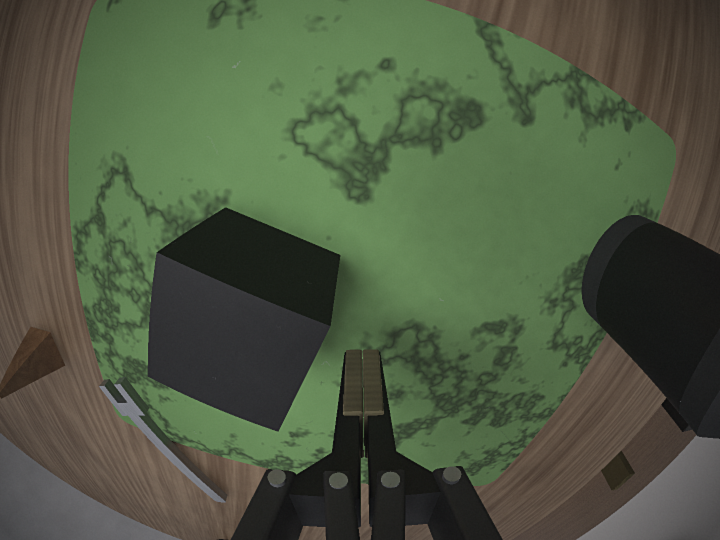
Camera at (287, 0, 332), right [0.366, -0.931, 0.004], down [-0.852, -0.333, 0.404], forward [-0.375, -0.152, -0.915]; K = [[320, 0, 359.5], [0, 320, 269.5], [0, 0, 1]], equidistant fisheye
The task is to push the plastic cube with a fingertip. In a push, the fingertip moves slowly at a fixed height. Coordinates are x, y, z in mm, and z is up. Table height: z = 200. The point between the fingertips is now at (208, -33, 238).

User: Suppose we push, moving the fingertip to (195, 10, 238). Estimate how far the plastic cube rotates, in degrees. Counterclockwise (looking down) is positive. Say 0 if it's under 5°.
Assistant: -17

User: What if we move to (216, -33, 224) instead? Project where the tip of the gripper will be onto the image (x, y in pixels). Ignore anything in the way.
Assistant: (369, 337)

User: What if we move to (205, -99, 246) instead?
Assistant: (497, 419)

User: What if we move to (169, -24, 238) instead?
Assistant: (314, 424)
